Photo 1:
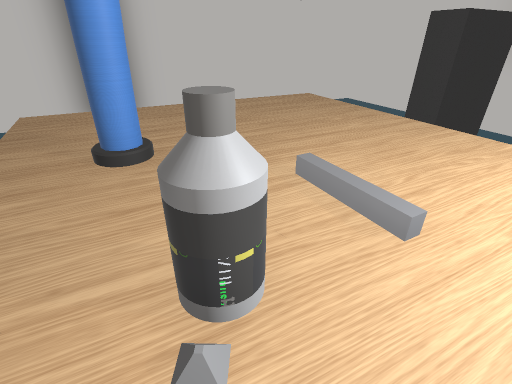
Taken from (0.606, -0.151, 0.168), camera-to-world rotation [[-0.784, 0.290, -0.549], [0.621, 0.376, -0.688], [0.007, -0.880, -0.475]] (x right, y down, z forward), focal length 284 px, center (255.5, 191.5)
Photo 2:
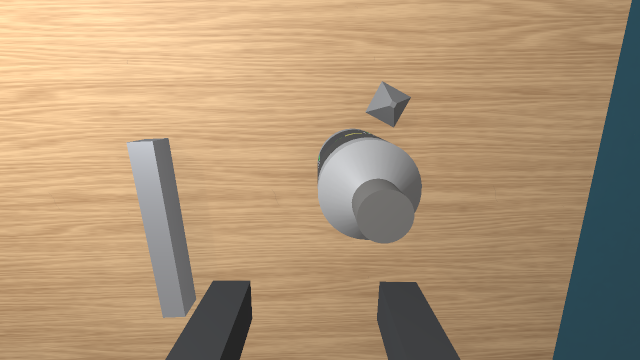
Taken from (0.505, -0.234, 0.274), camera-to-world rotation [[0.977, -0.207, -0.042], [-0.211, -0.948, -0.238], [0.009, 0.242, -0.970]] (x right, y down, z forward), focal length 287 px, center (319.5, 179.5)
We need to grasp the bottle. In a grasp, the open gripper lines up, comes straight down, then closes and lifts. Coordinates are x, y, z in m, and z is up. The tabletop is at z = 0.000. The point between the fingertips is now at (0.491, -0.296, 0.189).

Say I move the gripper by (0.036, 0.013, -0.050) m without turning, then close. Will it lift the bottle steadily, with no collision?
Yes
